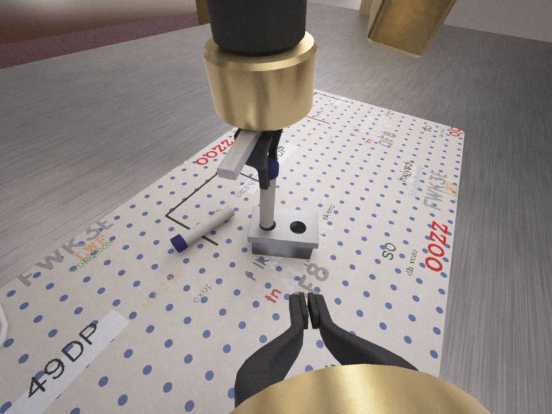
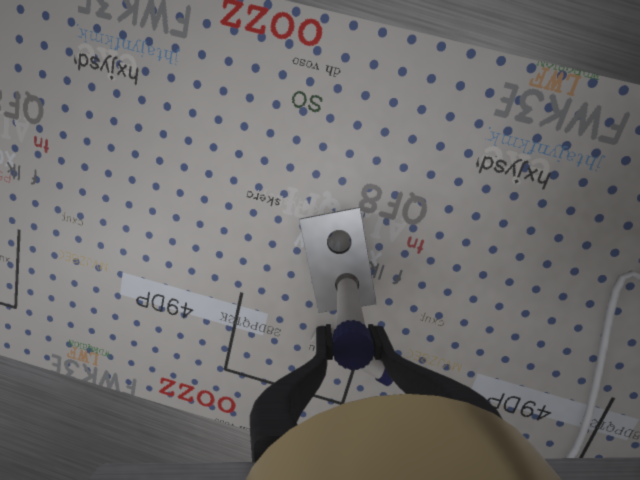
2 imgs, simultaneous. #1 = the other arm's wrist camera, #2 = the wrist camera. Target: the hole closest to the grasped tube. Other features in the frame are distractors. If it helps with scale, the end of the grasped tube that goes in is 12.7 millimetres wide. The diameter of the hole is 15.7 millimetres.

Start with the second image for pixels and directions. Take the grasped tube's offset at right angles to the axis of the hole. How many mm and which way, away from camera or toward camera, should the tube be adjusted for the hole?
1 mm toward the camera.
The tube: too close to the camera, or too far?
Too far
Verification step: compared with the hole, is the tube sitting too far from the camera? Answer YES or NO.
YES
